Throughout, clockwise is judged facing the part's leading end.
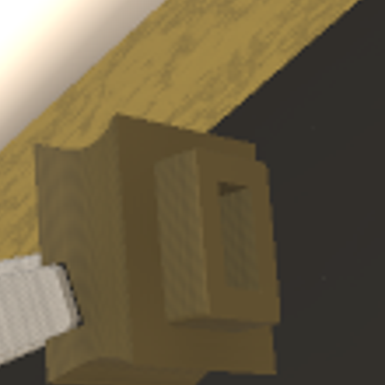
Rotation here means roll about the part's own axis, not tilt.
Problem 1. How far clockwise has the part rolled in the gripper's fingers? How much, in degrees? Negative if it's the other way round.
18

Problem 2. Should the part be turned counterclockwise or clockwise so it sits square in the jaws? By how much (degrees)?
18 deg counterclockwise
